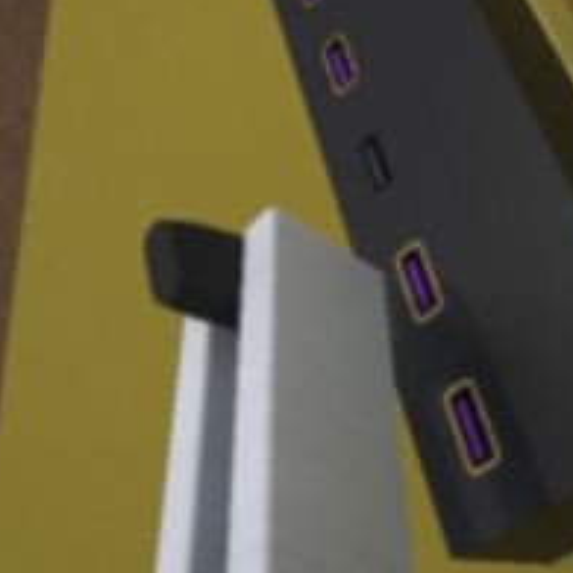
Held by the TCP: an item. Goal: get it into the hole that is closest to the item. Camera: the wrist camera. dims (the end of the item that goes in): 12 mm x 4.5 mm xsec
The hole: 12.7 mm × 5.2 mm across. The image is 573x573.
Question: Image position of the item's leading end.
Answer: (383, 318)
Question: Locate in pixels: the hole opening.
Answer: (418, 281)
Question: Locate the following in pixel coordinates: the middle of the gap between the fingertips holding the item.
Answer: (285, 277)
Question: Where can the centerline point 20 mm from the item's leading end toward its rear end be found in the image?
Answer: (294, 295)
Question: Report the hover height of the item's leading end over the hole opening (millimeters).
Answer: 12.0
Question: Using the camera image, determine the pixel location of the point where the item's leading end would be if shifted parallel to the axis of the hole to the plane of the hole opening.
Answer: (431, 330)
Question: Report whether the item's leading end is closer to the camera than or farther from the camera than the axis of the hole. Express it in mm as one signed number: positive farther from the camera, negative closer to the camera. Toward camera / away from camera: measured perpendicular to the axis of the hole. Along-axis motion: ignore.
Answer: -5.4
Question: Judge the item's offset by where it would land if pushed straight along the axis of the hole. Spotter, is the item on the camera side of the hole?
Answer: Yes
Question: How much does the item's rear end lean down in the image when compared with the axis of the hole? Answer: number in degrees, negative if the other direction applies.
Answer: 0
